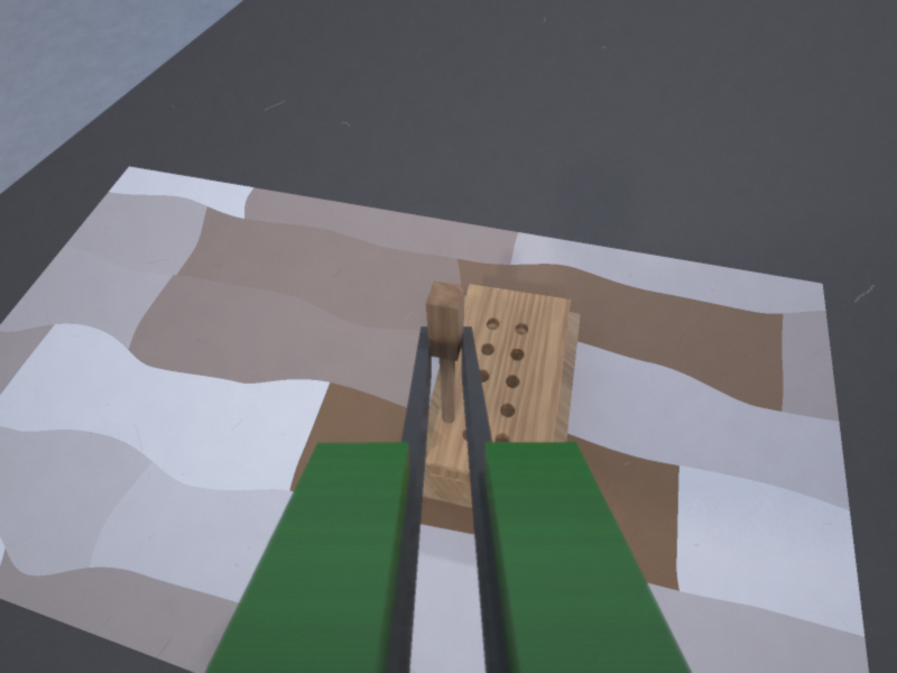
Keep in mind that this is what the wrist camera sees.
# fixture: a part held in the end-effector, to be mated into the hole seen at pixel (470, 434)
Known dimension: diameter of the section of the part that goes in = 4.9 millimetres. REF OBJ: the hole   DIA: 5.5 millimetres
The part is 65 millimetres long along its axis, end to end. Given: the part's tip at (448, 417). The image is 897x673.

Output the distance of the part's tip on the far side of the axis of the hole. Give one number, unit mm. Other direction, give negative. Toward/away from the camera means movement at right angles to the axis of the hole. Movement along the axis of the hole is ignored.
4.8
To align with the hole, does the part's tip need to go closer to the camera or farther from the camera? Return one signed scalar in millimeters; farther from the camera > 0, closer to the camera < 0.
-4.8
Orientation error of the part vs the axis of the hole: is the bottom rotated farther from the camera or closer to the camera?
closer
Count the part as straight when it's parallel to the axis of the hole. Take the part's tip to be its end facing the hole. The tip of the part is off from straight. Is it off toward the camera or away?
toward
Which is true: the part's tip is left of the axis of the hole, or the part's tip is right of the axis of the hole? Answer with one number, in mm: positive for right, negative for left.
-7.3
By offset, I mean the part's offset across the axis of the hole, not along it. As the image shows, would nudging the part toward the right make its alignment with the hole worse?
No
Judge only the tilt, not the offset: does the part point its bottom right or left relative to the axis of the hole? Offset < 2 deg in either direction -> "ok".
left
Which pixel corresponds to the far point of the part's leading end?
(448, 411)
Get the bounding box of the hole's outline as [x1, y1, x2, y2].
[462, 427, 477, 441]
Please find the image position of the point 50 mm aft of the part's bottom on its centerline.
(446, 330)
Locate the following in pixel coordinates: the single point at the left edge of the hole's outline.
(462, 435)
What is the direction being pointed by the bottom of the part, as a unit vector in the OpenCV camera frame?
[0.02, 0.62, 0.78]
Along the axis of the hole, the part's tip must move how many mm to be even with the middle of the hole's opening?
7.1 mm
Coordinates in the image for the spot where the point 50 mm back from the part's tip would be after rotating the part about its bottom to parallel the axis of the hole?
(439, 357)
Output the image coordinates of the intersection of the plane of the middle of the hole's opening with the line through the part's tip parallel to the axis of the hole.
(449, 423)
